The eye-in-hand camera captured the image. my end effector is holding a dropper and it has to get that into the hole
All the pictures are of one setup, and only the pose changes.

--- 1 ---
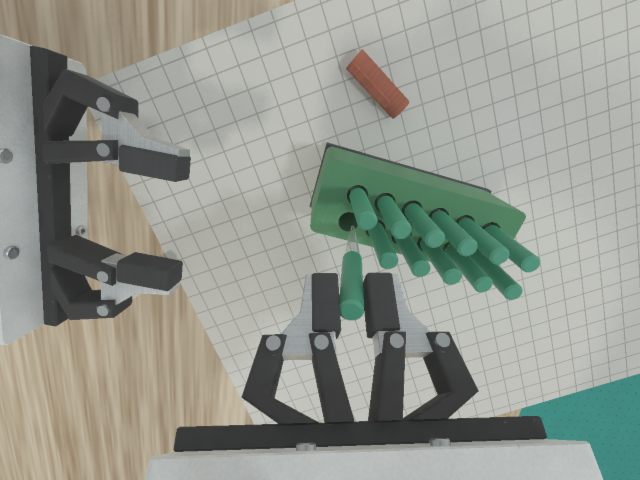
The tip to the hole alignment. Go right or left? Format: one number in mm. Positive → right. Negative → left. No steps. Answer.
-1.6
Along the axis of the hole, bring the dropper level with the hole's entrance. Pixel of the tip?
[352, 226]
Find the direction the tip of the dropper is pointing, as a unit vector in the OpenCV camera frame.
[0.10, -0.41, 0.91]

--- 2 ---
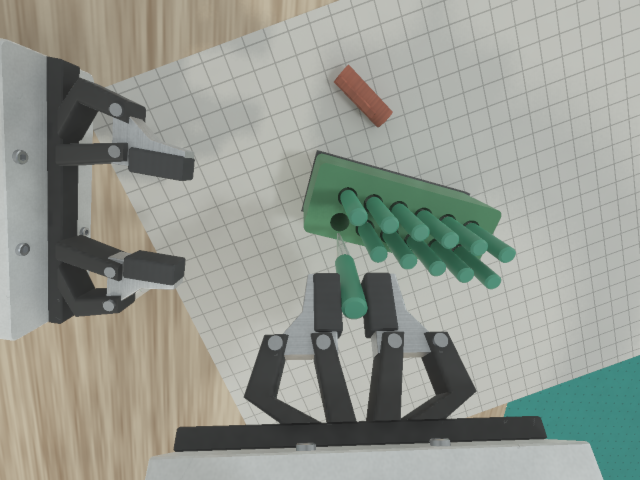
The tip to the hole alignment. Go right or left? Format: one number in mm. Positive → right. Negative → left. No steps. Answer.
2.8
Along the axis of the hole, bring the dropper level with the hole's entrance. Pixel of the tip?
[336, 227]
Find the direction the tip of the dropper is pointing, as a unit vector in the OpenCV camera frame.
[-0.02, -0.35, 0.94]

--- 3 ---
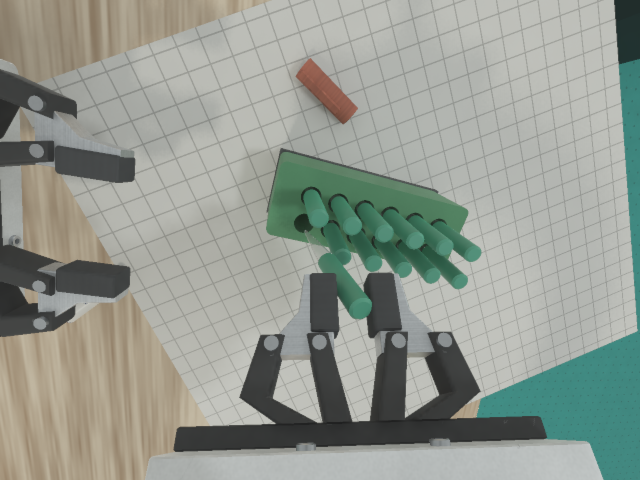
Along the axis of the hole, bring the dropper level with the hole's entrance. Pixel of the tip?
[304, 227]
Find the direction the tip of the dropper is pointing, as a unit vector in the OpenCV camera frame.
[-0.29, -0.37, 0.88]

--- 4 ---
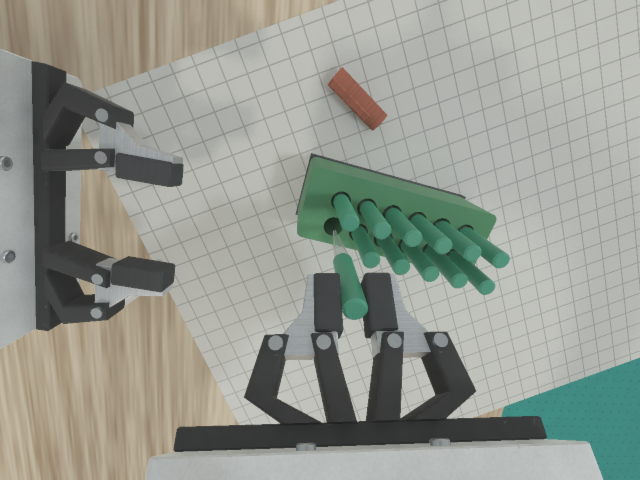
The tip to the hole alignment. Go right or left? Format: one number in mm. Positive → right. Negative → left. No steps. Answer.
0.0
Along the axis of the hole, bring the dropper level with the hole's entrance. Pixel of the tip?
[333, 226]
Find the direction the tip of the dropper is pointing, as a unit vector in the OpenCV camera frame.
[-0.05, -0.37, 0.93]
